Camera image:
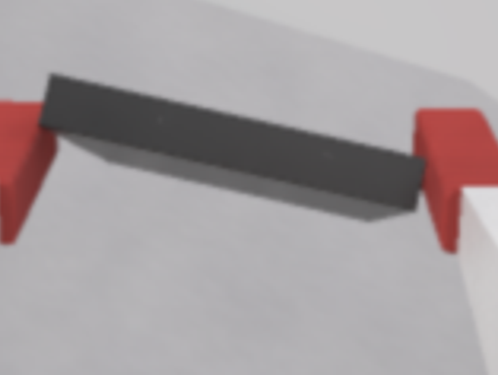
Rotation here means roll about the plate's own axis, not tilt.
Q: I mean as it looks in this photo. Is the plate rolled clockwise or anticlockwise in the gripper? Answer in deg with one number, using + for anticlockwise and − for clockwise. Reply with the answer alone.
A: -12
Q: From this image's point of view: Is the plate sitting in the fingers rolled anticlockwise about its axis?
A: no
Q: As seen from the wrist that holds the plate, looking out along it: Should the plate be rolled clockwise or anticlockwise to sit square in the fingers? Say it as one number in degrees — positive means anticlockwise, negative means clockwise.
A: 12
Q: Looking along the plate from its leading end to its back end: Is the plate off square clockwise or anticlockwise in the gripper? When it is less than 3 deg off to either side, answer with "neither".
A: anticlockwise
